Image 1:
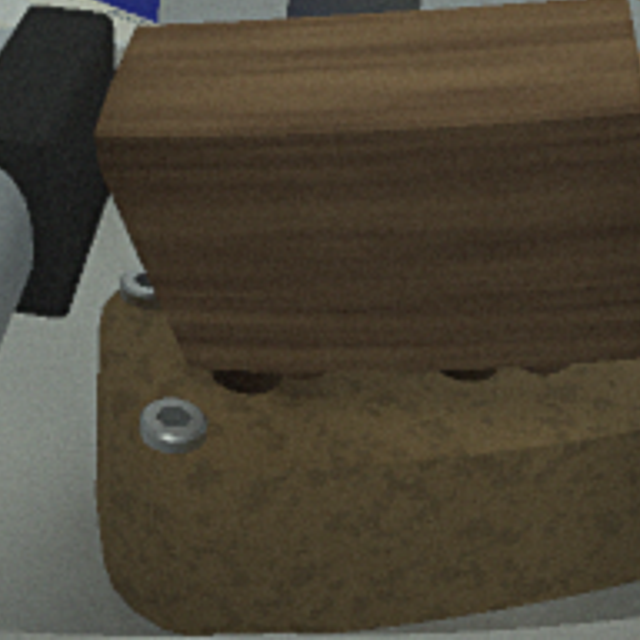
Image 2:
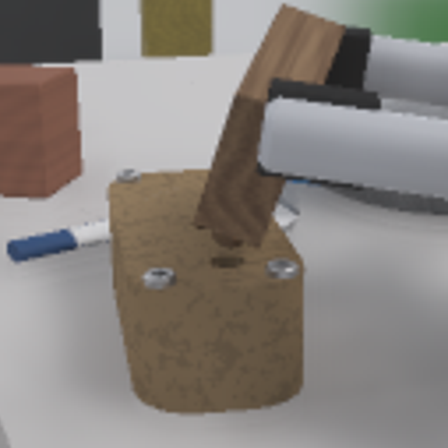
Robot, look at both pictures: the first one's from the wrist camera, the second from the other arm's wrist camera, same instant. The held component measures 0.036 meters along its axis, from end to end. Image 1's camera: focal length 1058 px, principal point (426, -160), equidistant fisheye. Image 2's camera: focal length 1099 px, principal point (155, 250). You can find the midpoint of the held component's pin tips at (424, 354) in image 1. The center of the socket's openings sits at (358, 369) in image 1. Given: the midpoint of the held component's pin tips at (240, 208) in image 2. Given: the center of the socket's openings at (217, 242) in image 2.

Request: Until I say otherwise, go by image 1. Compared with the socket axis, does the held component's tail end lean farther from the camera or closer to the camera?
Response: closer
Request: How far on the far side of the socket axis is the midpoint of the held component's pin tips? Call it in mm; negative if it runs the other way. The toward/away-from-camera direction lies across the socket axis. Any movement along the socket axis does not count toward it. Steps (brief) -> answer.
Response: Image 1: lower end at (424, 354), socket at (358, 369)
Image 2: lower end at (240, 208), socket at (217, 242)
Let g be the gap along the axis, d the offset away from image 1's camera, and s the offset to the right in image 1
s ≈ 6.0 mm
In image 1 it looks 2.4 mm out along the axis: 0.81 g + 0.59 d - 0.02 s = 2.4
In image 2 it looks 4.7 mm across the axis (right is positive): -0.97 d + 0.25 s = 4.7
Solving: g = 5.5 mm, d = -3.3 mm
Final answer: -3.3
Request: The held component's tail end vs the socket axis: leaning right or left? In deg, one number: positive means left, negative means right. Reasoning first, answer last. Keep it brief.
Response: Lower end at (424, 354)
30 mm back along its center line: (375, 126)
If it were straight, that would be at (481, 64)
The difference has a component of 91.7 px left
At about 12.56 px/mm, that's 91.7 / 12.56 = 7.3 mm
Its tail end leans asin(7.3 / 30) = 14° that way, so its lower end points right
Final answer: 14
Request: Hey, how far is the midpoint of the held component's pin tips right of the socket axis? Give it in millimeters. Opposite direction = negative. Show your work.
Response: Lower end at (424, 354), socket at (358, 369)
Gap along the axis ≈ 5.5 mm
Pushed straight in, it lands at (415, 399)
Its miss has a component of 61.3 px right
Scale that way ≈ 10.28 px/mm
Offset = 61.3 / 10.28 = 6.0 mm
Final answer: 6.0
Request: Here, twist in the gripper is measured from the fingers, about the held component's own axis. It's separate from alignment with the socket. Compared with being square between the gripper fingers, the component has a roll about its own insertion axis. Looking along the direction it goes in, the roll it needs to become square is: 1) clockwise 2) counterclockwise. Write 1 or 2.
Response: 2
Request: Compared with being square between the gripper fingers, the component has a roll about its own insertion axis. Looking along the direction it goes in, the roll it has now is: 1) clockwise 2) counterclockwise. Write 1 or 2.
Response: 1
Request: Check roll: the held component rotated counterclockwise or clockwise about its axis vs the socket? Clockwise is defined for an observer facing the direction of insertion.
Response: clockwise
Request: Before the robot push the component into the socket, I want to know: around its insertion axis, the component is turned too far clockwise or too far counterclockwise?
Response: Too far clockwise
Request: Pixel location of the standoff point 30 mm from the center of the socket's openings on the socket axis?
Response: (404, 98)
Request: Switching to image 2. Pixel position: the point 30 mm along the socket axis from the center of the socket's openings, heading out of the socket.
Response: (214, 94)
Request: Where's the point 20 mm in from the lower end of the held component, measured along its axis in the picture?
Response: (269, 127)
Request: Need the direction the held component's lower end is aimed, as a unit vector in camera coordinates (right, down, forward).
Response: [-0.23, 0.74, 0.63]
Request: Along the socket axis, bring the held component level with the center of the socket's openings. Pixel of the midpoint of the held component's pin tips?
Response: (240, 233)
